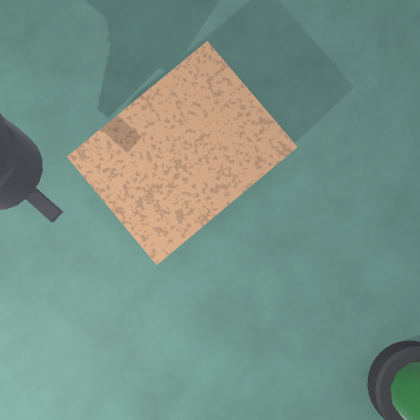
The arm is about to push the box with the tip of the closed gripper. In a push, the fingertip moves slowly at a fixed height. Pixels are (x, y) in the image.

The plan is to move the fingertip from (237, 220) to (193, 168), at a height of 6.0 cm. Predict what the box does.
It slides along with almost no turn.
